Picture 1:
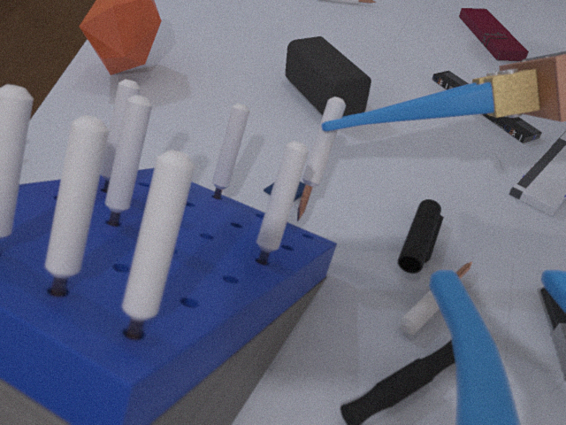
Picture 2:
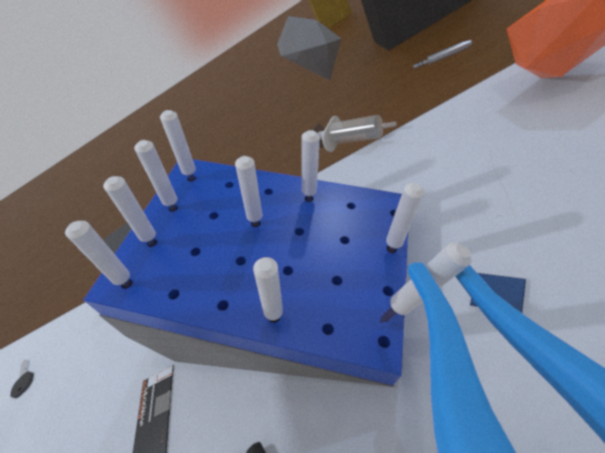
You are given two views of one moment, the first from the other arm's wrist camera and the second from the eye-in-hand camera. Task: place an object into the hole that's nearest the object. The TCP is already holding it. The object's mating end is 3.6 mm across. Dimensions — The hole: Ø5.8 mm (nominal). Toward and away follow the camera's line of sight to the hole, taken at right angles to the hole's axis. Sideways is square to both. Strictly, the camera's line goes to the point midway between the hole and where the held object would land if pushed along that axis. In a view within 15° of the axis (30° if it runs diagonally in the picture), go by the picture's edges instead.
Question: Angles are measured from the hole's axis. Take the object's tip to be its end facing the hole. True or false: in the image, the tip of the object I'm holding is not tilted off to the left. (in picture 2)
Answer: False
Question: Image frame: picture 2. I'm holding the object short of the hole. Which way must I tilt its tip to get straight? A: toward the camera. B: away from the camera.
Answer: B
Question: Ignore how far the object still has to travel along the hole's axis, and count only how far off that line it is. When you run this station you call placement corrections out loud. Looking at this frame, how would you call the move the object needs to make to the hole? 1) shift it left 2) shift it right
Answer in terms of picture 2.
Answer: 2
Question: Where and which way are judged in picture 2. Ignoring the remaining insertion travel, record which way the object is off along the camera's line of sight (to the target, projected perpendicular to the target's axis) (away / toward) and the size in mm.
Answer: Away, 4.4 mm
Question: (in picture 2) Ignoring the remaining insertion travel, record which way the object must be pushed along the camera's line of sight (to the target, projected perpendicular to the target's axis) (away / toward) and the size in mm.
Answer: Toward, 4.4 mm
